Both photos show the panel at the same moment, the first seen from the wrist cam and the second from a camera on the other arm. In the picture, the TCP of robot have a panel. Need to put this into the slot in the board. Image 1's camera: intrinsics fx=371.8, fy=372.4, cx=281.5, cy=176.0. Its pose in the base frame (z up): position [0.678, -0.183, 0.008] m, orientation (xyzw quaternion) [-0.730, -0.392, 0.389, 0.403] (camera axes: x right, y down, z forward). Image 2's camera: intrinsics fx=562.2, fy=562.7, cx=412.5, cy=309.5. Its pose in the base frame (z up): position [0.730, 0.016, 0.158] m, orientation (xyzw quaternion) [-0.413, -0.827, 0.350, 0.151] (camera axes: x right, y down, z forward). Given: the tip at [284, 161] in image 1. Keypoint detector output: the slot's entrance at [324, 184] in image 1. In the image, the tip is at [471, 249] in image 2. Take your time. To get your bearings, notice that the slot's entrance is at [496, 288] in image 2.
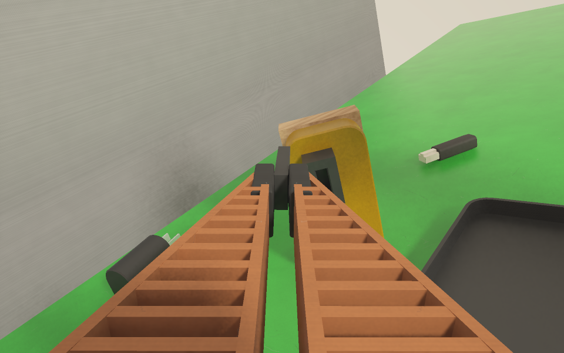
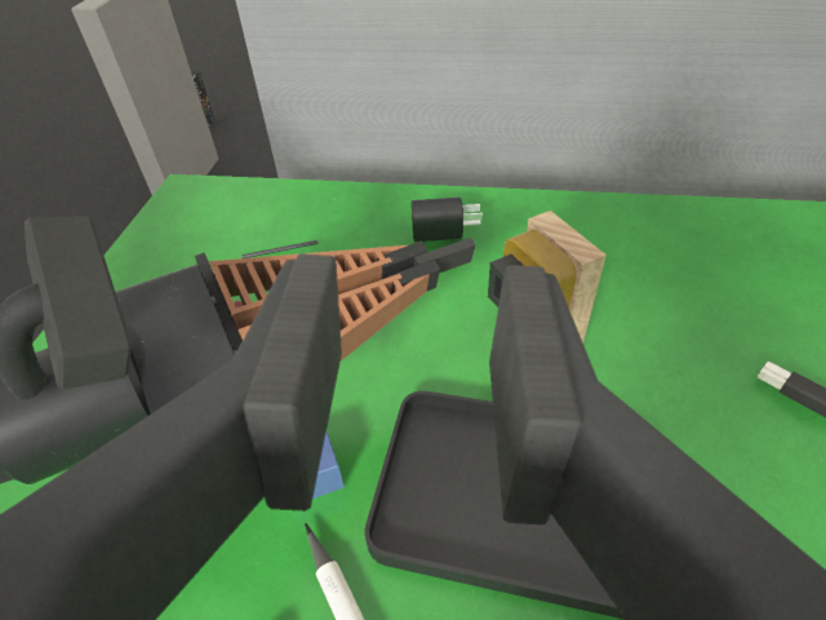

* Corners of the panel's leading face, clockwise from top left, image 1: [278, 146], [290, 146], [289, 176], [278, 176]
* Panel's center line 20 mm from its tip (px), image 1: [282, 176]
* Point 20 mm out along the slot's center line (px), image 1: [328, 200]
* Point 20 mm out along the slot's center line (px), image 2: [469, 300]
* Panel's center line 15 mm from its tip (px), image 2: [449, 257]
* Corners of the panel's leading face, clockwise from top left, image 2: [471, 237], [475, 244], [471, 261], [466, 254]
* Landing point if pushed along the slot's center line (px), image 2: [482, 245]
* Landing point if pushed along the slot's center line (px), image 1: [284, 156]

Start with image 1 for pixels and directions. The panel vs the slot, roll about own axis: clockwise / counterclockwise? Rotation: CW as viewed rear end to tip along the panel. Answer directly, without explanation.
Clockwise

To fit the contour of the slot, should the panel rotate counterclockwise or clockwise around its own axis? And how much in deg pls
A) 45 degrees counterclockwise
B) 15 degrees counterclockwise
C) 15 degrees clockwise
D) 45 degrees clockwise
B

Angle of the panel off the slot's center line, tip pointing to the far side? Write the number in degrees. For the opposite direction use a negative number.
0

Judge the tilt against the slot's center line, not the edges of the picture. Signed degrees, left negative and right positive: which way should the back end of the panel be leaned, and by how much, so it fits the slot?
+3°

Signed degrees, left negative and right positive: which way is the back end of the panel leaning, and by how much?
-3°

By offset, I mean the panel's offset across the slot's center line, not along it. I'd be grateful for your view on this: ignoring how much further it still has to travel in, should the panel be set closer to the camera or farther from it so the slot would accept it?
farther

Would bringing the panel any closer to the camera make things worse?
Yes

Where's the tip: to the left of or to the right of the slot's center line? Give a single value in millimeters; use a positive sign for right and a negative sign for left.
-19.3

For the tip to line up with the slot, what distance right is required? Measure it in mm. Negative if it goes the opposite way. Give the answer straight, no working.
19.3
